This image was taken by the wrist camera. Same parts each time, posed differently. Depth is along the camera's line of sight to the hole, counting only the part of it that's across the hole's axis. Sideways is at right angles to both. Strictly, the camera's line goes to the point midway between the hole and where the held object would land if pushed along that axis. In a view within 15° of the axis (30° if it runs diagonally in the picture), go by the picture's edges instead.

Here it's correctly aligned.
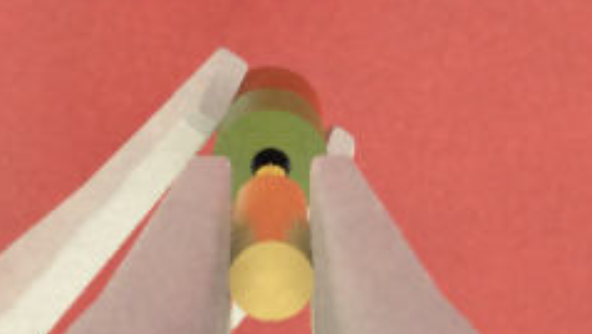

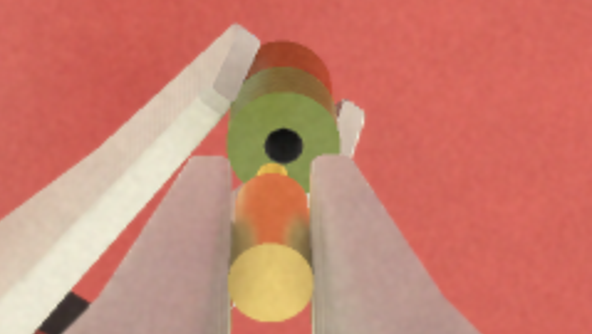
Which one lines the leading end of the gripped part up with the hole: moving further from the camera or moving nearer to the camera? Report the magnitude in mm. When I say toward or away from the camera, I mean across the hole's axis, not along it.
0.0 mm

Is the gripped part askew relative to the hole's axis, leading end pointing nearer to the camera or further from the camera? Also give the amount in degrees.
further, 3°

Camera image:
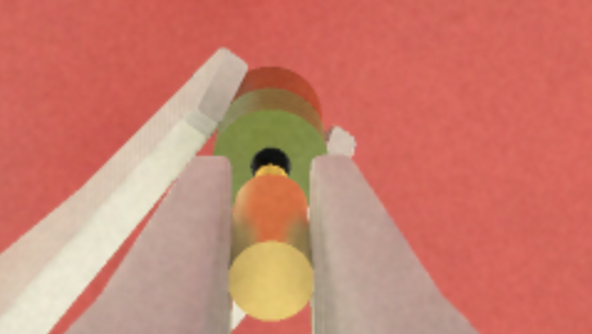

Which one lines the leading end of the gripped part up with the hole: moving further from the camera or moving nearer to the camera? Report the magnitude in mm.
0.0 mm

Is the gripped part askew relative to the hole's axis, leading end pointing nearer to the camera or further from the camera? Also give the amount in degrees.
0°

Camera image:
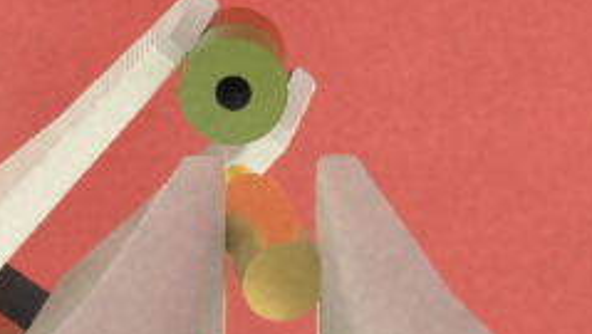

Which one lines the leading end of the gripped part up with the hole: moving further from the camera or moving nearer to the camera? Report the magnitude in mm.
nearer, 5.7 mm

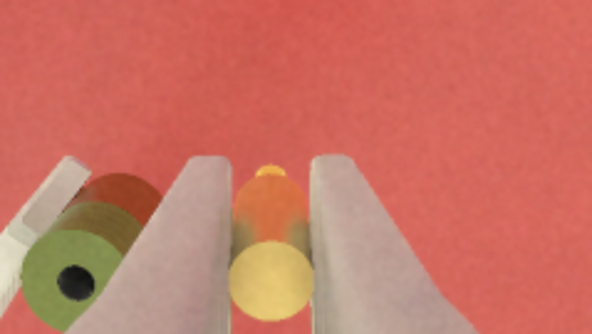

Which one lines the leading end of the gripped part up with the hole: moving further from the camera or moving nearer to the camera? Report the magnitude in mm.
further, 27.0 mm

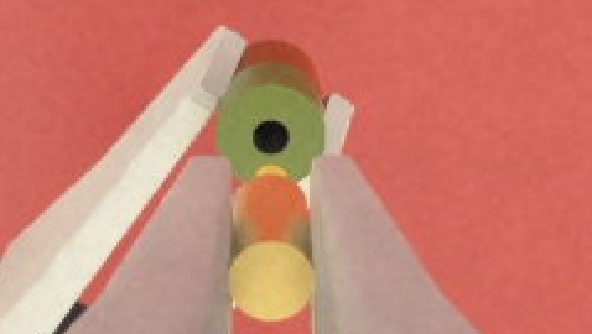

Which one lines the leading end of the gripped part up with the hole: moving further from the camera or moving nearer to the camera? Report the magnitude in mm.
0.0 mm

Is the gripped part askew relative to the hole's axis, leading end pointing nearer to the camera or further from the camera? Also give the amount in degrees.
further, 2°

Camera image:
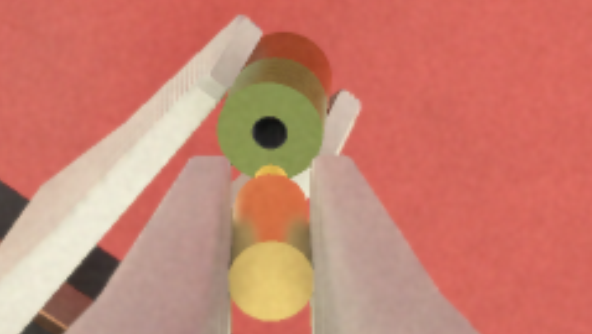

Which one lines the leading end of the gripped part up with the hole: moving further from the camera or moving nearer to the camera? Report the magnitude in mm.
further, 3.2 mm

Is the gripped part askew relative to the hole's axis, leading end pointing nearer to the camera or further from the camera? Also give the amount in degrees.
further, 7°
